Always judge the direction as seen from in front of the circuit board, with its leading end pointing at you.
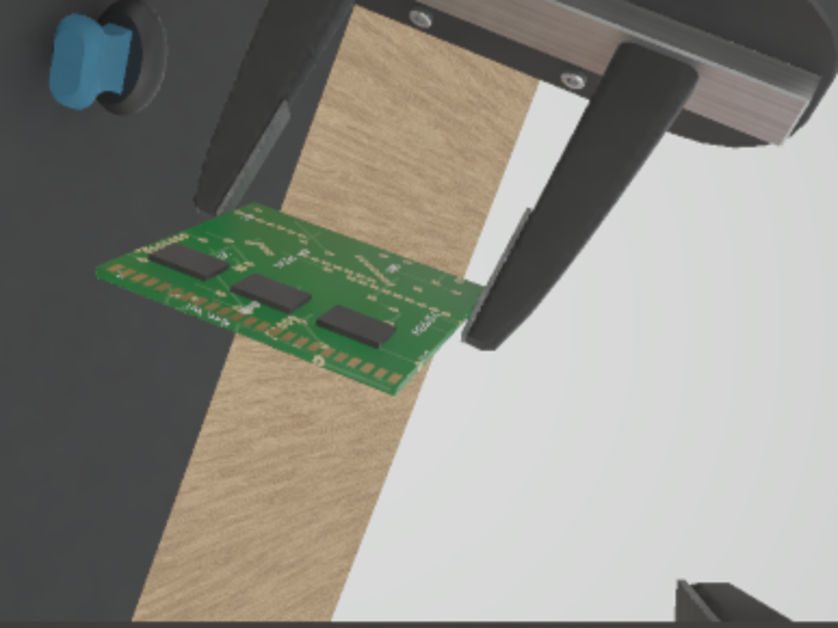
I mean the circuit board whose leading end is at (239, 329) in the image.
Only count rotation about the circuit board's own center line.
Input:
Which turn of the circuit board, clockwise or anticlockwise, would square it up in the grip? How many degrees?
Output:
5 deg clockwise
